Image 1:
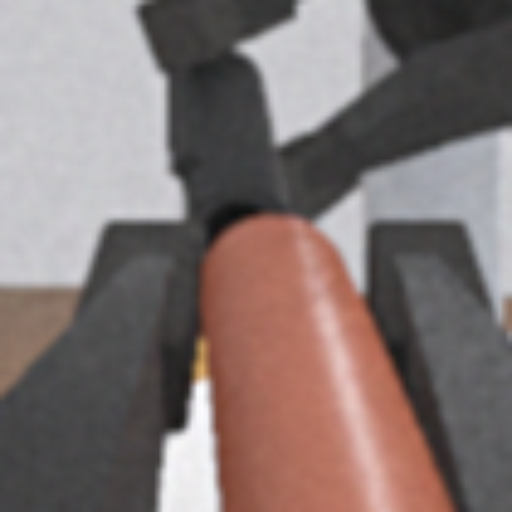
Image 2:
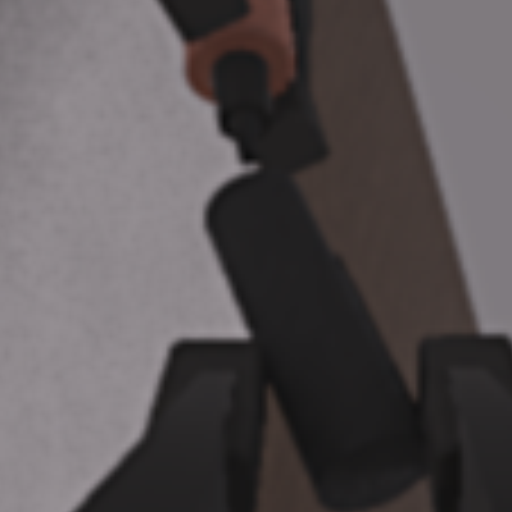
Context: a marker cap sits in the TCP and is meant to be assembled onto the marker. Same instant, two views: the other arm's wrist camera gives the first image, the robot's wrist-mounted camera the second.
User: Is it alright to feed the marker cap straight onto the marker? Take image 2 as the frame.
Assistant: No. Swing the marker cap's rear end 13.5° to the left and 4.8° away from the viewer, pivoting on its leading end. Shift the marker cap 3 mm toward the viewer. Then guide it straight on.

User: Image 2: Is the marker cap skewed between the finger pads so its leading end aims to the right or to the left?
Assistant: left

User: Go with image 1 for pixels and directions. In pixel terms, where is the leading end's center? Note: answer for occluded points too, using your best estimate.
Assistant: (238, 234)

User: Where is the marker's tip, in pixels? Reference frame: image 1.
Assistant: (262, 239)

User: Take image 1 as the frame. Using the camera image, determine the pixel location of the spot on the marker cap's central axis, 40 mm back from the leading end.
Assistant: (221, 92)

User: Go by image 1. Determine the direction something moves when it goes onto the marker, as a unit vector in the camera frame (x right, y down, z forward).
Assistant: [0.09, 0.25, -0.96]

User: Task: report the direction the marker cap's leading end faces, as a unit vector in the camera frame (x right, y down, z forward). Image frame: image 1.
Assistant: [0.09, 0.48, -0.87]

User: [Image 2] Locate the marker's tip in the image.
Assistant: (248, 159)

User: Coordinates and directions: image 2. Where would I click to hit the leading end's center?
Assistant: (251, 207)

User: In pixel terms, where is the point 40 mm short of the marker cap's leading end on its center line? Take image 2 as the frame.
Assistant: (369, 462)

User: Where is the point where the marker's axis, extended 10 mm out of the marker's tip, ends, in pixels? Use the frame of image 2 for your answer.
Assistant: (254, 220)

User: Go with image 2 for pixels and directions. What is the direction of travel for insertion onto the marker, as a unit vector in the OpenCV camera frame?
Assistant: [-0.12, -0.79, 0.60]

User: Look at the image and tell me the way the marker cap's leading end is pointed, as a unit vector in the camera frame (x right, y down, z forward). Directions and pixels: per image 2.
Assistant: [-0.35, -0.69, 0.63]

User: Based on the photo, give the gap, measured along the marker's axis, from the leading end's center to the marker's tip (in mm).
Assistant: 6 mm

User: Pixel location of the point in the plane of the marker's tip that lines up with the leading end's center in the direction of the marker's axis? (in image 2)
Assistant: (248, 174)

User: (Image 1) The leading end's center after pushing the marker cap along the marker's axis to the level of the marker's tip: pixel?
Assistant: (241, 248)
